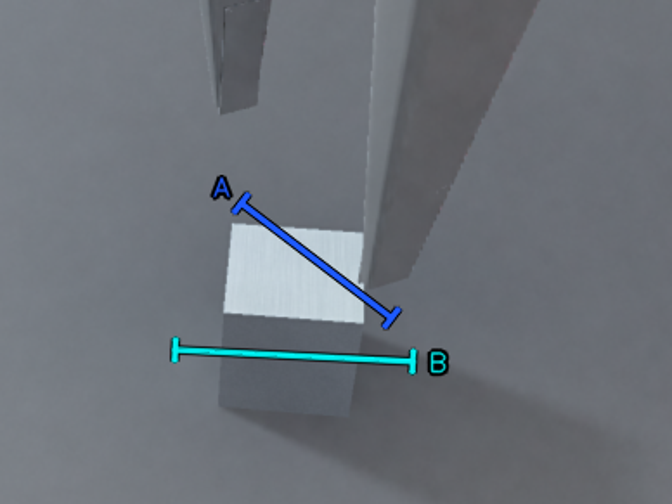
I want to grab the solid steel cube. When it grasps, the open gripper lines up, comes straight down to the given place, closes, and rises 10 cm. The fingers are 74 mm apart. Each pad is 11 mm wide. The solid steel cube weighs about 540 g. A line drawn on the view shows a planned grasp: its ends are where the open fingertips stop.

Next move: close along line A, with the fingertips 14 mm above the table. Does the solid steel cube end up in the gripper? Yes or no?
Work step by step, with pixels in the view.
Open fingertips: (241, 203) and (391, 317)
Way in: clear.
The fingers overlap it by 27 mm from their tips.
They only catch its edge, so the first finger pushes it aside.
Answer: No
